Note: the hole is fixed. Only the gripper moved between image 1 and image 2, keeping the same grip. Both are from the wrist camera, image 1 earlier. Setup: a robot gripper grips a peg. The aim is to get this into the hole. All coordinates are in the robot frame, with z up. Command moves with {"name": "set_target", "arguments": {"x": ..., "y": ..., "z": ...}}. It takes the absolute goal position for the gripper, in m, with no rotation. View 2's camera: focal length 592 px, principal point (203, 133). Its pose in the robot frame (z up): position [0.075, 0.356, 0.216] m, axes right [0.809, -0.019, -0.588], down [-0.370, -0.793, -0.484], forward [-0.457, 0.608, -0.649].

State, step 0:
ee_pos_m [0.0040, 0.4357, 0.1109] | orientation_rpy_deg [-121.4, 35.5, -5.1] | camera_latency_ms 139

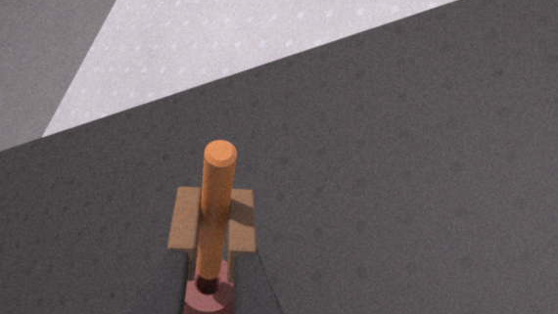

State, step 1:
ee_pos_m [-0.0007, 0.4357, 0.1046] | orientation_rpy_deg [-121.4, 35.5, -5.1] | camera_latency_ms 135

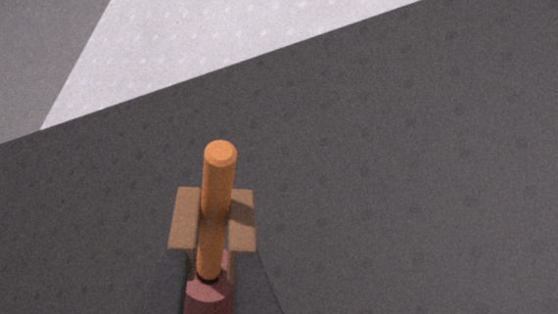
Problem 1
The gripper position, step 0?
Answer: [0.0040, 0.4357, 0.1109]
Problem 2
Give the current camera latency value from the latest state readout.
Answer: 135 ms
